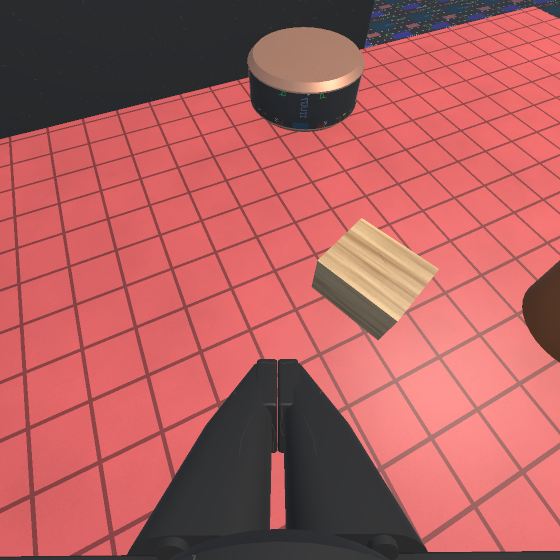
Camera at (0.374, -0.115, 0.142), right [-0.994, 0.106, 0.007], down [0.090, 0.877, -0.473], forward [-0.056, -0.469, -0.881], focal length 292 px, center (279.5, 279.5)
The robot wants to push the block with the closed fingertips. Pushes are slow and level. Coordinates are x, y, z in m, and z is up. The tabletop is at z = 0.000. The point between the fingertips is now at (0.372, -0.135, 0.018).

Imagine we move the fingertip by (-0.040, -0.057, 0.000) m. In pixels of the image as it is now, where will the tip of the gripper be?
(344, 254)

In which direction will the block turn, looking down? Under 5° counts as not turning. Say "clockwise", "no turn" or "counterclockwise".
clockwise

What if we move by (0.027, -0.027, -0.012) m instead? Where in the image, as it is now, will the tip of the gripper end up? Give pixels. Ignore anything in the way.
(216, 331)

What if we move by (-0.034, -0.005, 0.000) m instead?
(356, 358)

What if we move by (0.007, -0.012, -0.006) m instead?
(259, 355)

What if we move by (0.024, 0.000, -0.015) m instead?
(223, 391)

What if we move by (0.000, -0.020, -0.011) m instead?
(273, 340)
